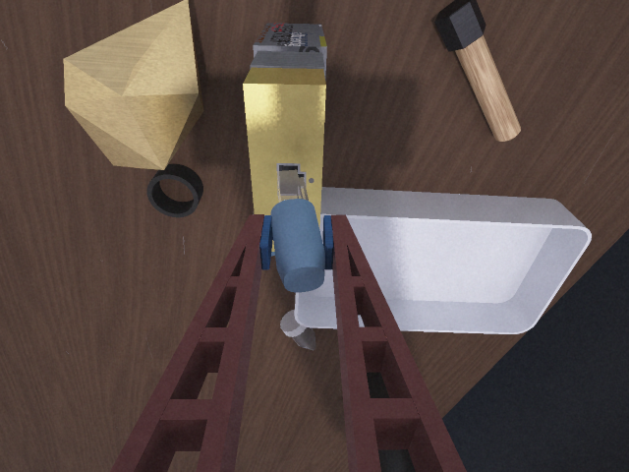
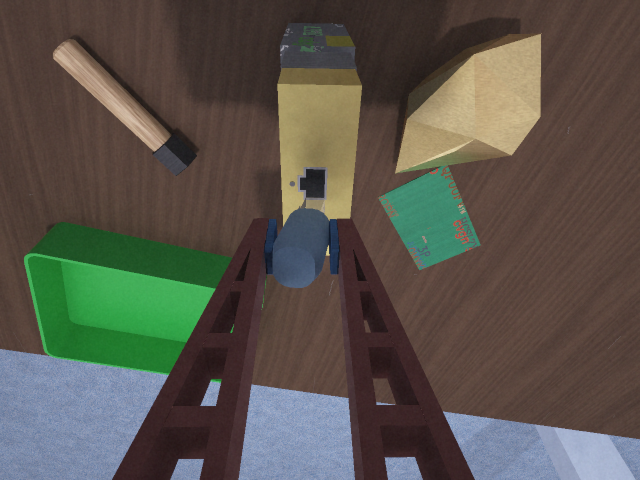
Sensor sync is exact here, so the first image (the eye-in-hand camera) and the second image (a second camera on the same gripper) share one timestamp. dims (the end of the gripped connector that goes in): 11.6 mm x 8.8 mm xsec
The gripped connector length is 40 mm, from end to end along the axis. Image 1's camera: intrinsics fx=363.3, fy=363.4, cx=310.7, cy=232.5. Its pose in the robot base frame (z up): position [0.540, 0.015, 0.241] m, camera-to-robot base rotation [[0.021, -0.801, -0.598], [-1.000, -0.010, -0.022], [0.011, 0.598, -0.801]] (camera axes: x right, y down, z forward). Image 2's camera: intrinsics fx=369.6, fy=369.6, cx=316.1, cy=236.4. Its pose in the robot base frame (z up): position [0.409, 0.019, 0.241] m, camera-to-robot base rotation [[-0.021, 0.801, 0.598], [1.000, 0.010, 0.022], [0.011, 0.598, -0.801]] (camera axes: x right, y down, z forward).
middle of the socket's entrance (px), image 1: (288, 180)
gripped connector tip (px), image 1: (287, 183)
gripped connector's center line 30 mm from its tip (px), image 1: (299, 252)
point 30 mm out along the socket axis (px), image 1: (285, 227)
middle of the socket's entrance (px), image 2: (315, 183)
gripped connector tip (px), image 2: (315, 212)
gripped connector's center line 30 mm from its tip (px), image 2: (300, 251)
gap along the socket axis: 11.8 mm
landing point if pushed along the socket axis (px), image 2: (315, 195)
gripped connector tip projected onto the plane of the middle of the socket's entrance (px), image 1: (288, 167)

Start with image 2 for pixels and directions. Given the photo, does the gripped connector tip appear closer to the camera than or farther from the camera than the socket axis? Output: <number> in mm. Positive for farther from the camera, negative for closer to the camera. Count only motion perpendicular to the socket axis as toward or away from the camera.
5.0

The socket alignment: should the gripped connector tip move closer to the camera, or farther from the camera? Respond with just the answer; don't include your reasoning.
closer

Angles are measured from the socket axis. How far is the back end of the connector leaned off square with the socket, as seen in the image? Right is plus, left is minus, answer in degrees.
-8°

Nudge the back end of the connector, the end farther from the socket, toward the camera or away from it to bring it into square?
Away from it

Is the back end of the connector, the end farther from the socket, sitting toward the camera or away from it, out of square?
Toward the camera
